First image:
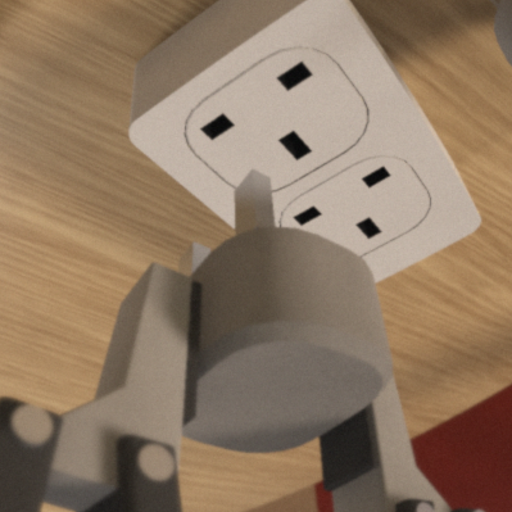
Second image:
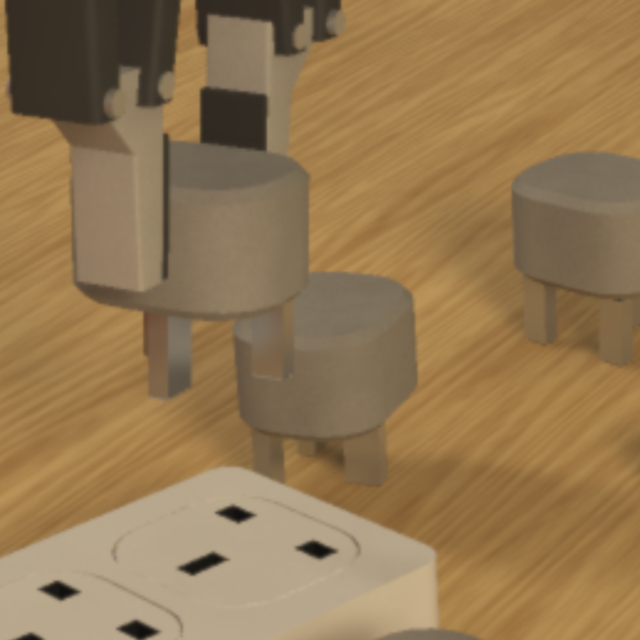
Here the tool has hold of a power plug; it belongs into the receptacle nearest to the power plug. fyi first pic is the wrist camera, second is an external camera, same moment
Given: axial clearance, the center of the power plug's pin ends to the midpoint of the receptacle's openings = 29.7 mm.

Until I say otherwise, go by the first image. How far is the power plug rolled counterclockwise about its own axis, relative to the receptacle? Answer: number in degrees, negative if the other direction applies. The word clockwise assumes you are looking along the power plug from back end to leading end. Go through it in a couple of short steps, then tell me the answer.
Across its leading end, its midline runs from (213, 215) to (305, 257)
Matched to the receptacle, that would run from (227, 203) to (291, 267)
So it's rolled about 21° counterclockwise
=> +21

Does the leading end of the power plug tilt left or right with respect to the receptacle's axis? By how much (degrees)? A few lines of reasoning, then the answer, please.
Leading end at (261, 237)
30 mm back along its center line: (268, 360)
If it were straight, that would be at (279, 366)
The difference has a component of 9.2 px left
At about 5.84 px/mm, that's 9.2 / 5.84 = 1.6 mm
Its back end leans asin(1.6 / 30) = 3° that way, so its leading end points right
=> 3 deg right

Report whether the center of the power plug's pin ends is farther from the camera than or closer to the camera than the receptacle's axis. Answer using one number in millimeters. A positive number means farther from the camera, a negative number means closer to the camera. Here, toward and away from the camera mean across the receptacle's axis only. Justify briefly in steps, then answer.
The first image: leading end at (261, 237), receptacle at (278, 127)
The second image: leading end at (191, 382), receptacle at (235, 549)
Let g be the gap along the axis, d the offset away from the first image's camera, and s the offset to the right in the first image
s ≈ -8.3 mm
In the first image it looks 21.1 mm out along the axis: 0.63 g + 0.78 d + 0.04 s = 21.1
In the second image it looks 29.9 mm out along the axis: 0.9 g - 0.09 d - 0.43 s = 29.9
Solving: g = 29.6 mm, d = 3.6 mm
=> +3.6

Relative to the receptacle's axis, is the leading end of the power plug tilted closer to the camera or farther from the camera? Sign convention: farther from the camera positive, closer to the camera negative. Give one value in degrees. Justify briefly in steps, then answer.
Leading end at (261, 237)
30 mm back along its center line: (268, 360)
If it were straight, that would be at (279, 366)
The difference has a component of 7.1 px closer to the camera
At about 2.75 px/mm, that's 7.1 / 2.75 = 2.6 mm
Its back end leans asin(2.6 / 30) = 5° that way, so its leading end points farther from the camera
=> +5

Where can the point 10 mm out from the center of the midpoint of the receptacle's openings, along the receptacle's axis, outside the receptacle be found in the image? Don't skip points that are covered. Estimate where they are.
(284, 154)

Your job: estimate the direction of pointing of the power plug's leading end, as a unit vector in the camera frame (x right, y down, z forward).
[0.03, -0.64, 0.77]

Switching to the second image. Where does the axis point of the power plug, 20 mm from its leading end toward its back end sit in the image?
(190, 272)

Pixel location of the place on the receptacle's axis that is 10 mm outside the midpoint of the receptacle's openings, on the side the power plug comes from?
(231, 498)

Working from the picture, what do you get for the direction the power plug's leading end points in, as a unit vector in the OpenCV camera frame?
[0.01, 0.94, 0.35]

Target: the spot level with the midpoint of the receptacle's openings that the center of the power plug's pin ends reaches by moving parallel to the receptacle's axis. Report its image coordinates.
(204, 533)

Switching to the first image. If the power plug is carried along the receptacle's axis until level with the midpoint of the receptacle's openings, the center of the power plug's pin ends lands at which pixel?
(247, 145)
